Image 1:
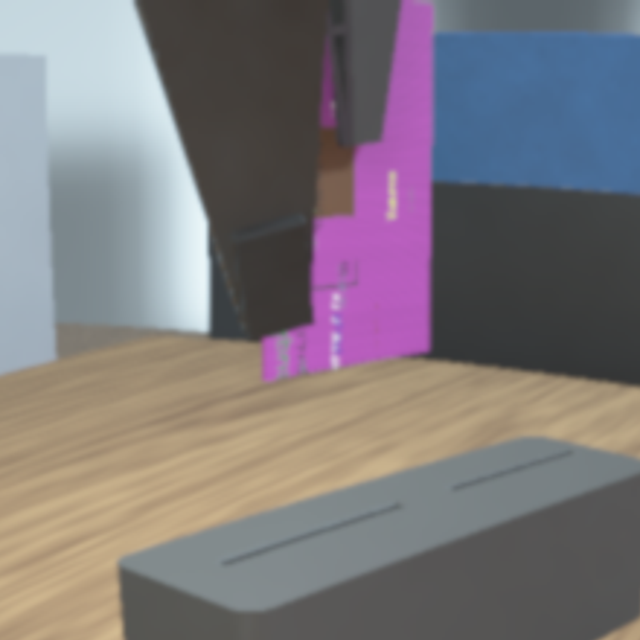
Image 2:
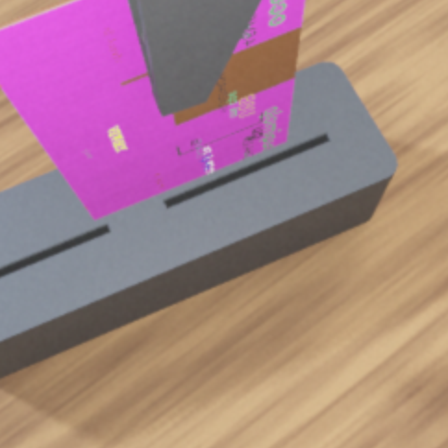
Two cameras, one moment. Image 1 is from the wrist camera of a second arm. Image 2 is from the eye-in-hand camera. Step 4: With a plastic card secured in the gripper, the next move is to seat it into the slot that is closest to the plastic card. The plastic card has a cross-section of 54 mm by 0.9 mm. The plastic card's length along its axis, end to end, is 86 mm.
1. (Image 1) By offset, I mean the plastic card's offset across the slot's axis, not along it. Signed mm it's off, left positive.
-7.5 mm
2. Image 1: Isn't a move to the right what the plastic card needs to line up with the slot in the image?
No
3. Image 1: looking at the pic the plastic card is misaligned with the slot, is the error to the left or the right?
to the right
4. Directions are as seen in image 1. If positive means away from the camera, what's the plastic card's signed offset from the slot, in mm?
+20.5 mm
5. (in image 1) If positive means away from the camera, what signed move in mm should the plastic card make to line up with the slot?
-20.5 mm
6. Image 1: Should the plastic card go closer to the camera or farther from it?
Closer
